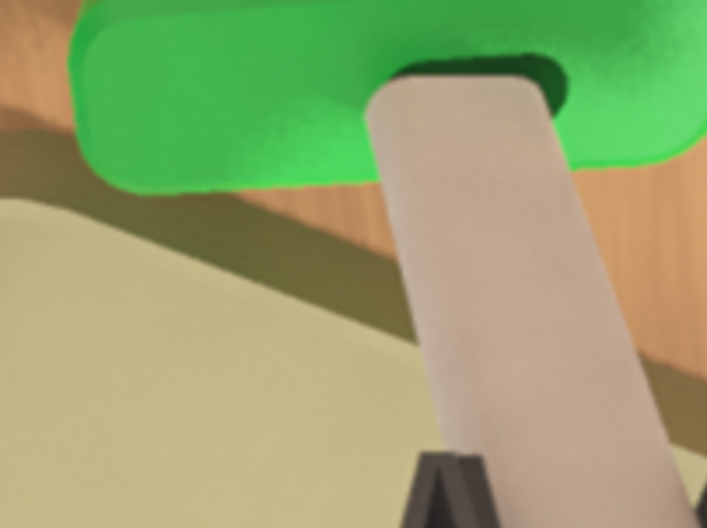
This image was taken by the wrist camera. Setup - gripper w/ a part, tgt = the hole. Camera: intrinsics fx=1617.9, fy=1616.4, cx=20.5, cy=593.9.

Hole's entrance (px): (474, 96)
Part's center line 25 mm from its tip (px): (505, 279)
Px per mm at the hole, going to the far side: 9.7
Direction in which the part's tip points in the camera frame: [0.00, -0.77, 0.64]
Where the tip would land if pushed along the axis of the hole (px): (453, 97)

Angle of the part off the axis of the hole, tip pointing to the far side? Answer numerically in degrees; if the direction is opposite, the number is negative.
-9

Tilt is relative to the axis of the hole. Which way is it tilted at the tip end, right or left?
left

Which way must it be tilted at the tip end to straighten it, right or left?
right

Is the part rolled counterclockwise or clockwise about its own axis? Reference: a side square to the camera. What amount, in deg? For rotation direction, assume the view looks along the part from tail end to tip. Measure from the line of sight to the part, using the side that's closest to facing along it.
25 degrees clockwise

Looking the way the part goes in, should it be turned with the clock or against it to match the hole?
Against it

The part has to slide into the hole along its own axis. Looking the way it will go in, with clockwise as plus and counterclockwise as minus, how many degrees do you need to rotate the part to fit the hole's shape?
-9°
